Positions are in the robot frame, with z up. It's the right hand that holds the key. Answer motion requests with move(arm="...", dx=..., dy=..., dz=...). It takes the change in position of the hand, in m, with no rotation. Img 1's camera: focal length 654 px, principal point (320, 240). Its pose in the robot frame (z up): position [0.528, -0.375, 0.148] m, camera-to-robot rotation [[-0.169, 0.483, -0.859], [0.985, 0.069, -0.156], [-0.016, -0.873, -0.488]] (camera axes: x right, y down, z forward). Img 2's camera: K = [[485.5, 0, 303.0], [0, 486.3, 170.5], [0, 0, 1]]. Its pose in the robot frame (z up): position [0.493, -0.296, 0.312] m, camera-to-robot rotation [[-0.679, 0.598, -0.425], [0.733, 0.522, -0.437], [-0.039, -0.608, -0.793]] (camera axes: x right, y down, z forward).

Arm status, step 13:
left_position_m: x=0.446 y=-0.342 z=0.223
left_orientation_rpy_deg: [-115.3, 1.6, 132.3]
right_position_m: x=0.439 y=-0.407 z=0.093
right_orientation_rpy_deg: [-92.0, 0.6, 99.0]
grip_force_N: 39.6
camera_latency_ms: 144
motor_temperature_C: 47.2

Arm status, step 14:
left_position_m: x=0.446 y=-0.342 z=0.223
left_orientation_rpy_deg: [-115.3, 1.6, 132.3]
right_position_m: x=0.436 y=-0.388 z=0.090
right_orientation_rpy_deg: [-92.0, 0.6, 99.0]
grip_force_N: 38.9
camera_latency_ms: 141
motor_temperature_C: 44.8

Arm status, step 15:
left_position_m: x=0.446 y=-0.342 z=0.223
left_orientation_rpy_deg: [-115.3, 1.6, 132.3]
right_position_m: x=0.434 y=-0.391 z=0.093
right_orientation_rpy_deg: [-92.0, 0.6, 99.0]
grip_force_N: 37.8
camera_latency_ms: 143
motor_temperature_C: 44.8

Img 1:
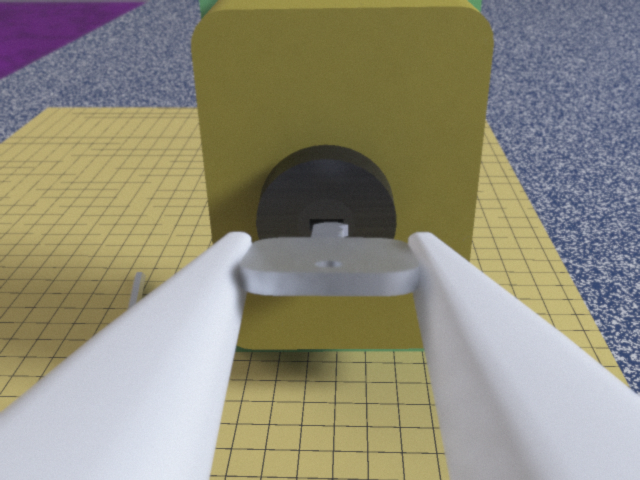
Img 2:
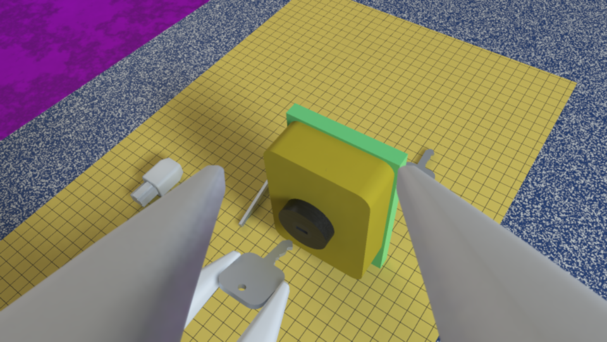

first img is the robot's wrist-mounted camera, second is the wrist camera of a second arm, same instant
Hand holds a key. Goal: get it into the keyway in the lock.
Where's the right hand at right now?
x=0.434 y=-0.391 z=0.093

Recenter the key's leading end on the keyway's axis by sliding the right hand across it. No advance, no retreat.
move(arm="right", dx=0.000, dy=-0.001, dz=-0.006)

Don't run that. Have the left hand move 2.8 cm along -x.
move(arm="left", dx=-0.028, dy=0.000, dz=0.000)

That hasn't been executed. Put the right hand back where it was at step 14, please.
move(arm="right", dx=0.002, dy=0.003, dz=-0.003)
